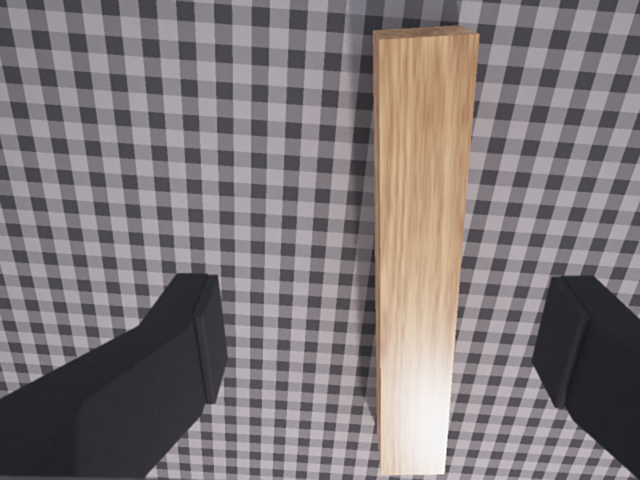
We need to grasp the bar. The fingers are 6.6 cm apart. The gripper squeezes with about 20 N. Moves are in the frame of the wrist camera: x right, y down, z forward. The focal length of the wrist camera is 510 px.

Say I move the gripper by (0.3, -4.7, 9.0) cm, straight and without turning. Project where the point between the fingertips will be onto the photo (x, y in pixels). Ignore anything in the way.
(359, 160)

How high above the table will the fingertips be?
1.9 cm

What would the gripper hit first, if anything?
The bar

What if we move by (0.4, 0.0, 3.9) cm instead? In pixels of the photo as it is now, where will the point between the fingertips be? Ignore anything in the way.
(378, 297)
